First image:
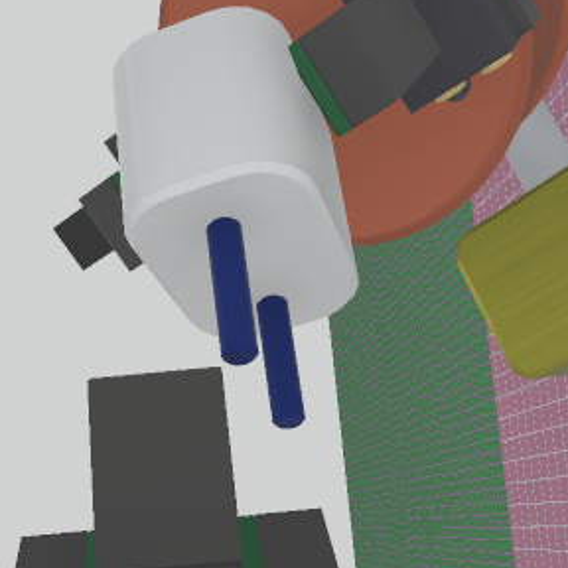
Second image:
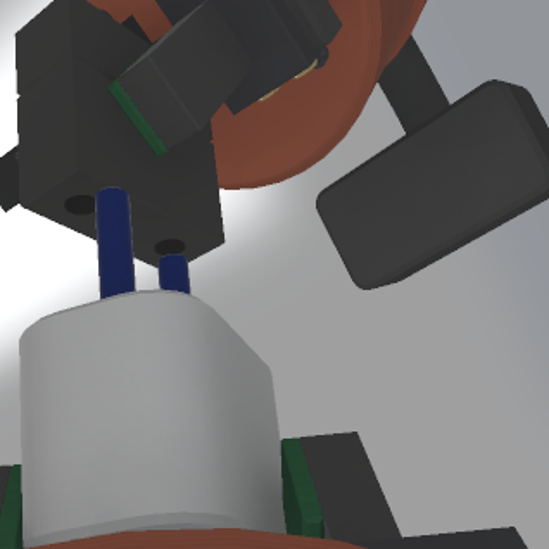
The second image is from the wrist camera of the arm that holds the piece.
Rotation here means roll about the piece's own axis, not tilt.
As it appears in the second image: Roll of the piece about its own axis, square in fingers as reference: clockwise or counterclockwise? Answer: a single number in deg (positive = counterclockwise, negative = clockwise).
21

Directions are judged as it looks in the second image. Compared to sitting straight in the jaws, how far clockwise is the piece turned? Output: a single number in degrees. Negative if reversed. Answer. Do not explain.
-21

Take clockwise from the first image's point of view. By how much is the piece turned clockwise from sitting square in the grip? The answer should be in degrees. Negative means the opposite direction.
21

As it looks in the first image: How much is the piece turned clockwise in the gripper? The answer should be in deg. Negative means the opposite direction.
21
